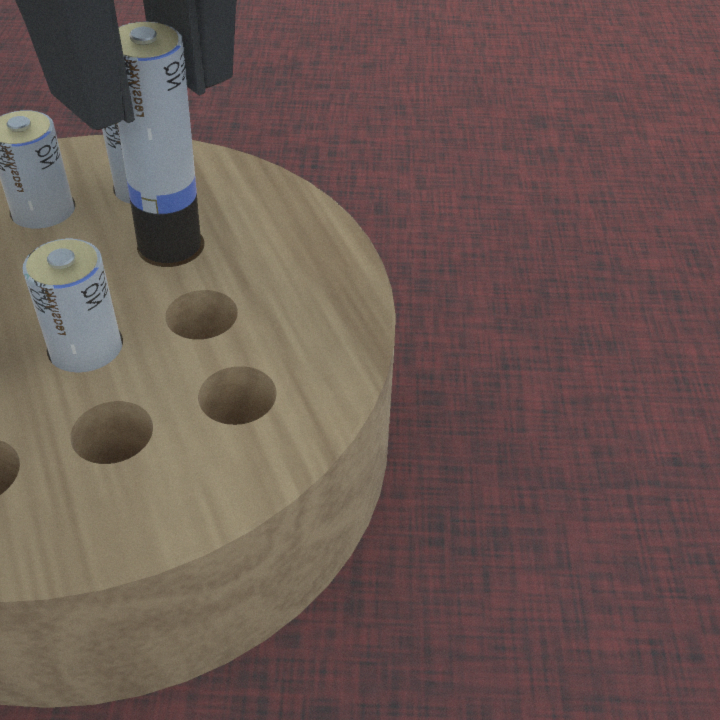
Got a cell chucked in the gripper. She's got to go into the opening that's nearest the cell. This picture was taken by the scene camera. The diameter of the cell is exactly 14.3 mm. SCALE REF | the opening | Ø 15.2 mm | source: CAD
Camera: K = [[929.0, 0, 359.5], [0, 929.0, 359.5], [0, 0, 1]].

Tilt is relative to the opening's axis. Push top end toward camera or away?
away
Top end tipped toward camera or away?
toward
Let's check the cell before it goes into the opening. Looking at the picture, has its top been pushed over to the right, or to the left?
Right
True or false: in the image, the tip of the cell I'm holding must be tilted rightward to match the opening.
True
